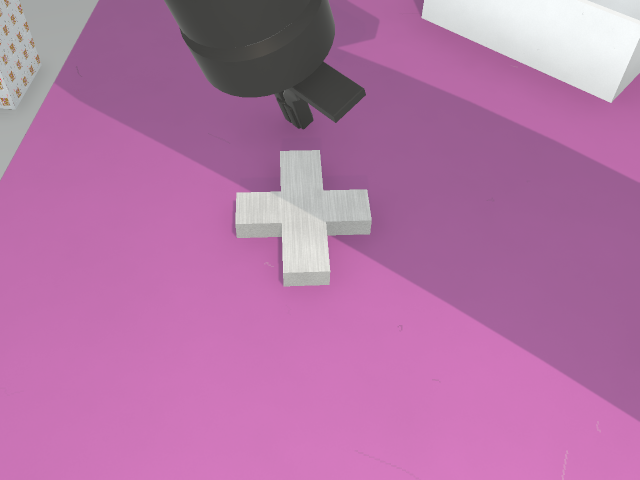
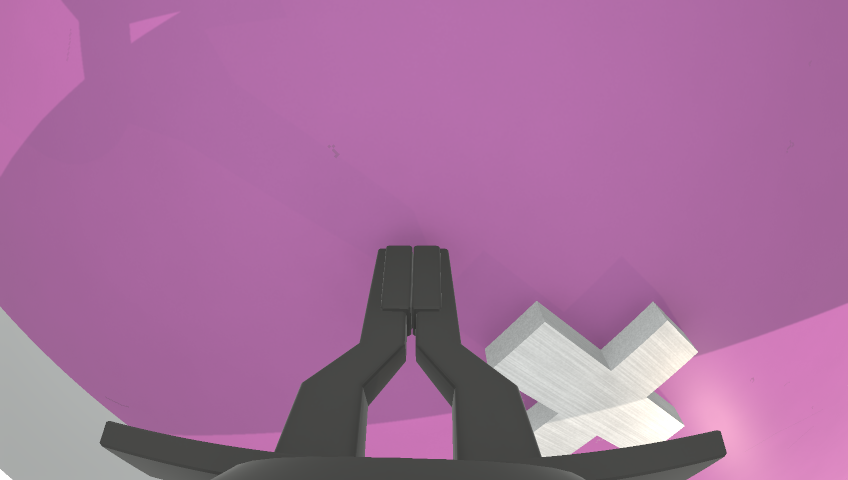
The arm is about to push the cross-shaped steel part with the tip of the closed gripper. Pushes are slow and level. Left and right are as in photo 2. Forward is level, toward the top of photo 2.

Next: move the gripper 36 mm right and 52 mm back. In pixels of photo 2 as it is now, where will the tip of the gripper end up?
[521, 398]

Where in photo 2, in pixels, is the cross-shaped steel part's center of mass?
[599, 394]

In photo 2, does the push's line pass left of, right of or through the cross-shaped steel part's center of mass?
Left of it

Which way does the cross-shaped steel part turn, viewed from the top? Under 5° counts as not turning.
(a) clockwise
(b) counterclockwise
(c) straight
b

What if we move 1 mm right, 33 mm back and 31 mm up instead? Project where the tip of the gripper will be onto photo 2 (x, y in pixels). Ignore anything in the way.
[416, 434]

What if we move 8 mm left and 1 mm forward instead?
[384, 255]

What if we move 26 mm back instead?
[414, 338]
